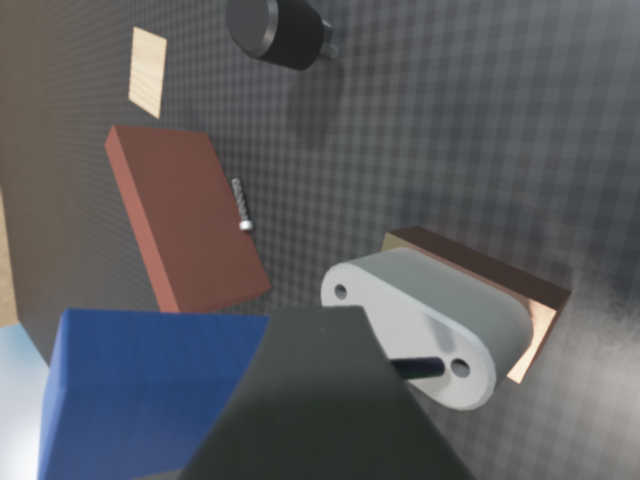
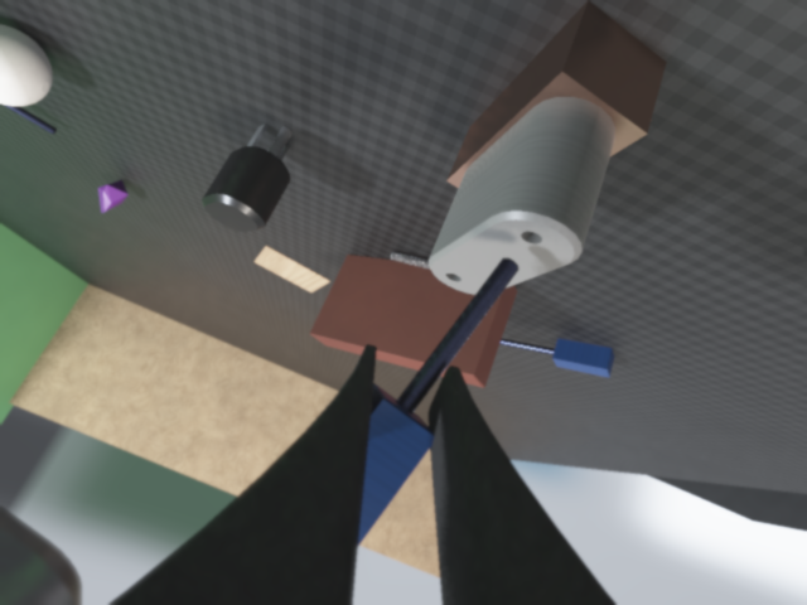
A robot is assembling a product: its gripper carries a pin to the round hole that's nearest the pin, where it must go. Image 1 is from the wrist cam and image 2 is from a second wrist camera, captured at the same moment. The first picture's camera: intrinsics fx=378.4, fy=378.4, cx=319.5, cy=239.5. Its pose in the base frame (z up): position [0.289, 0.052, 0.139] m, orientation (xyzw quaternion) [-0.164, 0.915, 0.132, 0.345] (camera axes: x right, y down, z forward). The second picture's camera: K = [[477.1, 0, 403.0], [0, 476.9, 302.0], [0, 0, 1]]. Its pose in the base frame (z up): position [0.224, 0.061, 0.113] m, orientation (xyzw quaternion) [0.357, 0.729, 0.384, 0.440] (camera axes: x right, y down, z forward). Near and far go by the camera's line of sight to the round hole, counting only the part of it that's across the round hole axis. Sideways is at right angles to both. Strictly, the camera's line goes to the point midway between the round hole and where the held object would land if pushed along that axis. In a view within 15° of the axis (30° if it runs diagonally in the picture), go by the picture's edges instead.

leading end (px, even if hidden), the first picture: (438, 366)
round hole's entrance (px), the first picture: (460, 368)
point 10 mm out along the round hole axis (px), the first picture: (441, 385)
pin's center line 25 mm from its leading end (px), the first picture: (357, 372)
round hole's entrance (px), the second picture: (531, 237)
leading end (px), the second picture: (512, 262)
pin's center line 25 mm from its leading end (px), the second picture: (444, 353)
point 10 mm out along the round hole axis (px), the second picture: (518, 276)
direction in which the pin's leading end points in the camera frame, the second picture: [0.60, -0.79, 0.10]
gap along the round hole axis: 5.9 mm
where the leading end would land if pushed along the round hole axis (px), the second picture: (519, 239)
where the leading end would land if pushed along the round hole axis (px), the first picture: (449, 357)
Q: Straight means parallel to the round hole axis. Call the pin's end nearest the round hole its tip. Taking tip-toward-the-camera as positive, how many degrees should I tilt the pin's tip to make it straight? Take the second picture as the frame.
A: -9 degrees
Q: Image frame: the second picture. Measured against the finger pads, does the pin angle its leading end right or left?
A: right
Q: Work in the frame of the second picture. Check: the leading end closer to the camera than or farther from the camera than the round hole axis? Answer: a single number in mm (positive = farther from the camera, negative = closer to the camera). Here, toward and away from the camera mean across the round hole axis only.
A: +2.3
